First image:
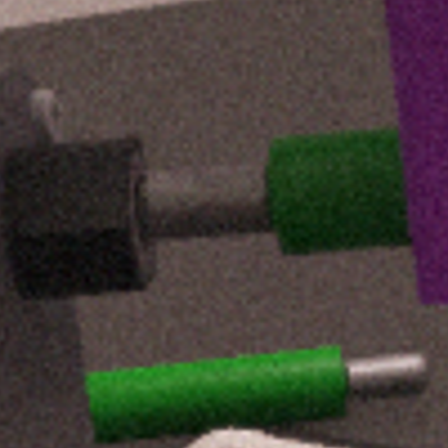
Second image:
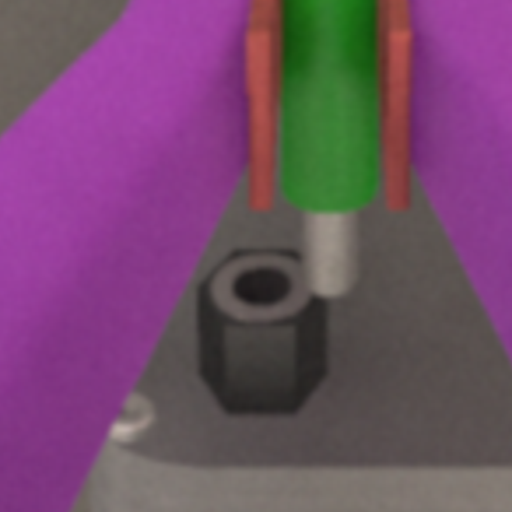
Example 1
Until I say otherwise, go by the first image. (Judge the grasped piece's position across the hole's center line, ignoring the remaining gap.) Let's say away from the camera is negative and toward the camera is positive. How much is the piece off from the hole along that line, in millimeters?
+7 mm
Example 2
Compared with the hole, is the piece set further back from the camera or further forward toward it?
Further forward
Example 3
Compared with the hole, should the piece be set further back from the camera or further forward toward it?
Further back
